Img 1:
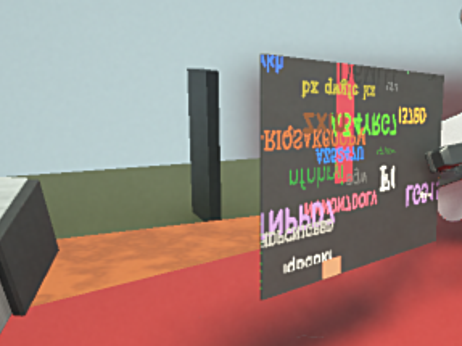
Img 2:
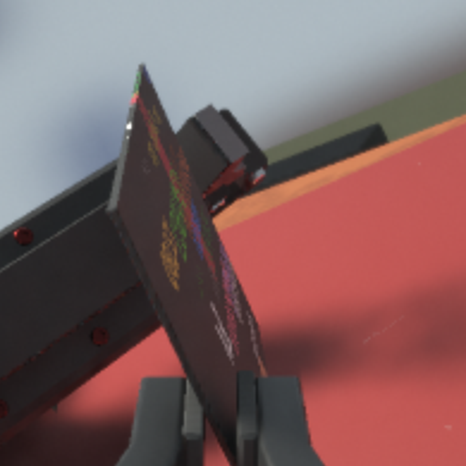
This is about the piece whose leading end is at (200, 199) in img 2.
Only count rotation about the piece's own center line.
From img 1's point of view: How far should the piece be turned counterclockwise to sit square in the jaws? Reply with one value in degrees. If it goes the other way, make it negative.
+22

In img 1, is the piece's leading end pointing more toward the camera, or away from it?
toward

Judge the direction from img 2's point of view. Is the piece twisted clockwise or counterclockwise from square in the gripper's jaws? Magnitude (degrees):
counterclockwise, 22°
